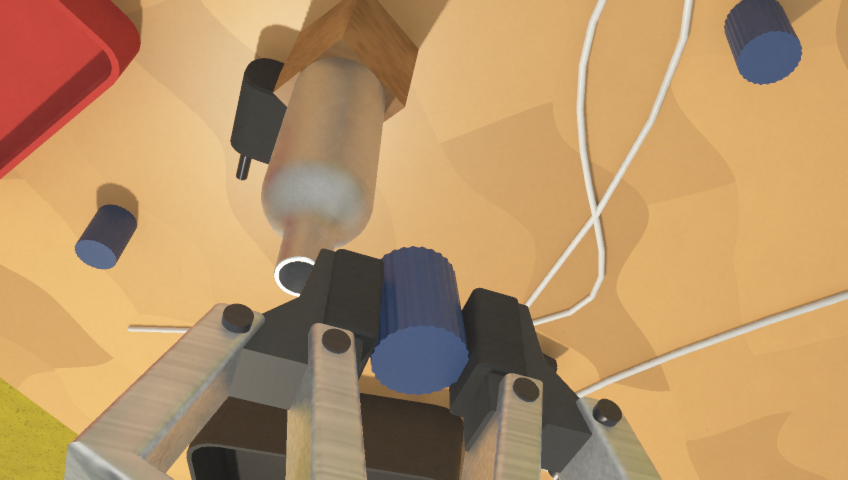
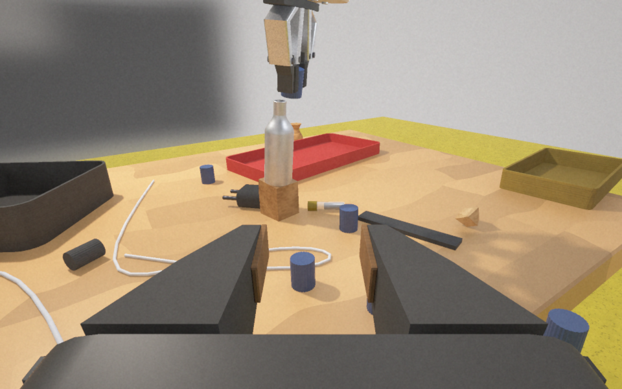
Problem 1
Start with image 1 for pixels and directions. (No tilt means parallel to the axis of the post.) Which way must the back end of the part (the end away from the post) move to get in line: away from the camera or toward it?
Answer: Away from the camera
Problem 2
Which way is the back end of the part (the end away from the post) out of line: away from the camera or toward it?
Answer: Toward it
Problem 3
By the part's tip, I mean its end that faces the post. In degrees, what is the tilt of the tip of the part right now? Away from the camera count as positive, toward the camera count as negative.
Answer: +3°
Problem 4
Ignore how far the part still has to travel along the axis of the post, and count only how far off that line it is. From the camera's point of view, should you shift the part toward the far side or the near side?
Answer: The far side
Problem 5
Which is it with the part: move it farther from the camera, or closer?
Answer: Move it farther from the camera, 11.9 mm.
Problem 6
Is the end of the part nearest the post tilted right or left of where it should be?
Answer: left
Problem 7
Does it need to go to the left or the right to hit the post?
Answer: left
